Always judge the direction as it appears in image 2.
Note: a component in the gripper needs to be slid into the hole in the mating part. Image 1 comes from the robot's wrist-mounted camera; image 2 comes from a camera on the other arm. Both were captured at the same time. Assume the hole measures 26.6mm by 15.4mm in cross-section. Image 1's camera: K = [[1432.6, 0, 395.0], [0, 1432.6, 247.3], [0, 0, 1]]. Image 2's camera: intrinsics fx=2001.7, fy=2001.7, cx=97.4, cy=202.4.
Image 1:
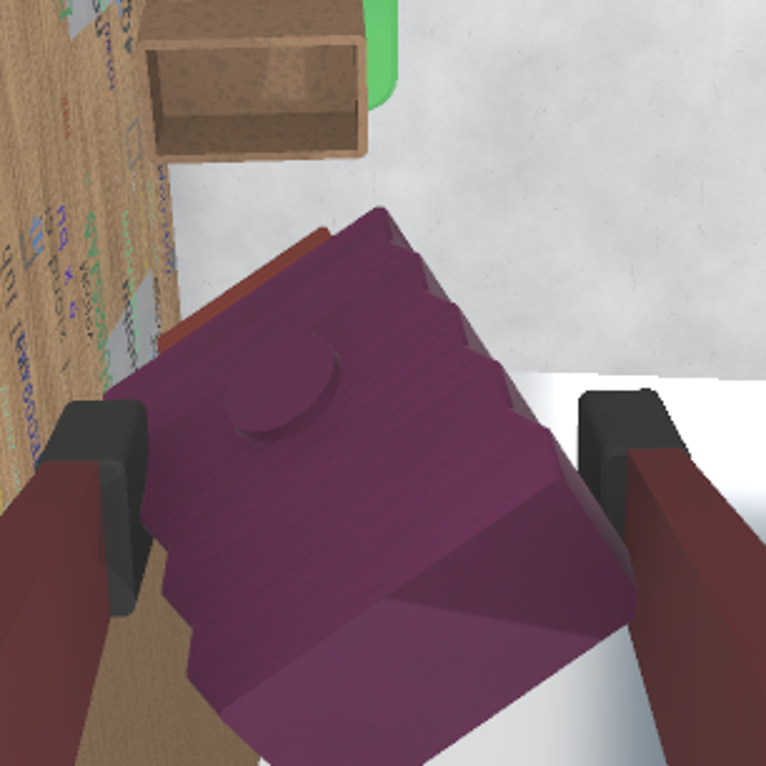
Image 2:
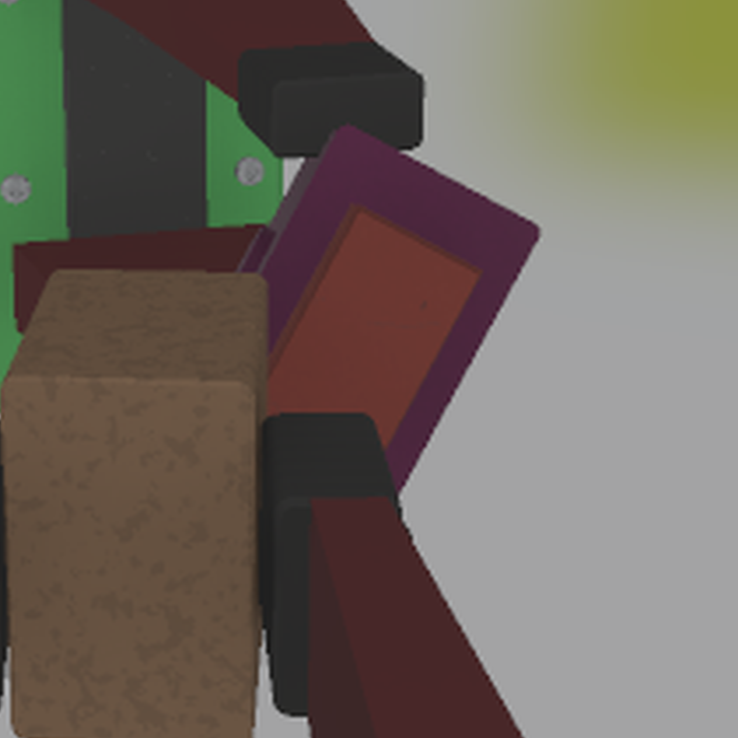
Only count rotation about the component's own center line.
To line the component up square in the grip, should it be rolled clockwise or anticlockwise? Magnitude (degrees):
29° anticlockwise
